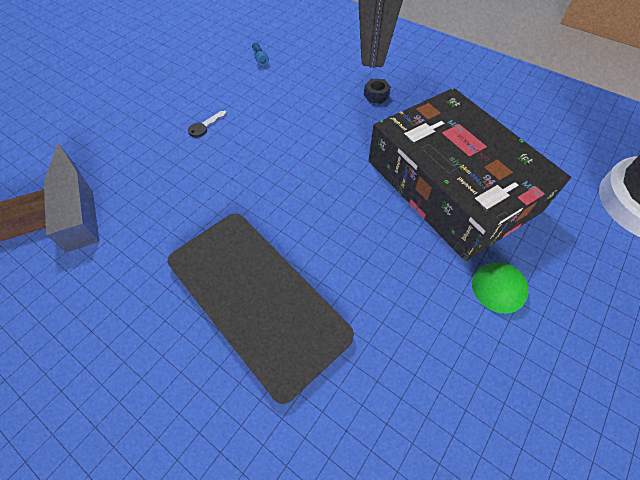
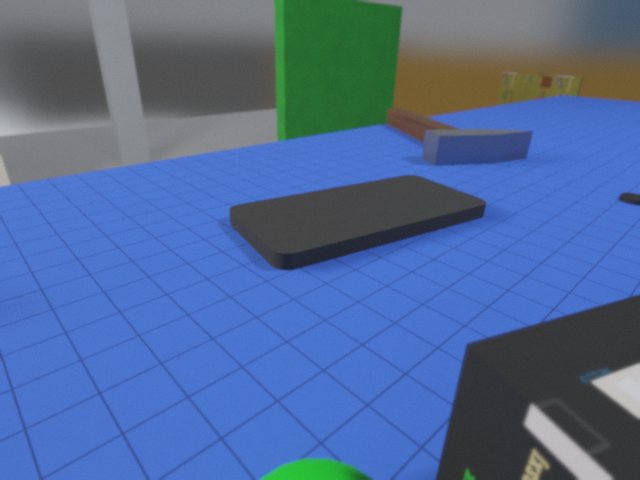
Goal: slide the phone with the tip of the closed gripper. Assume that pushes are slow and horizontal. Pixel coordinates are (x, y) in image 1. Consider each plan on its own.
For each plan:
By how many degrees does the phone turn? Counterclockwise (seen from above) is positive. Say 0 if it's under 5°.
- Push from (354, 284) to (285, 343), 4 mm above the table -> -28
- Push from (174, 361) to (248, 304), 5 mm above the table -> 0
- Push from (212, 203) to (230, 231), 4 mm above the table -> 0
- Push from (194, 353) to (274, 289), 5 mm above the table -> 16
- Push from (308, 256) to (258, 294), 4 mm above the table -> 0
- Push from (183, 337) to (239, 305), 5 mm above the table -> 0
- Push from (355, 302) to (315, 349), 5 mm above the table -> -20
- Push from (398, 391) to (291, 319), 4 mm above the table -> 0
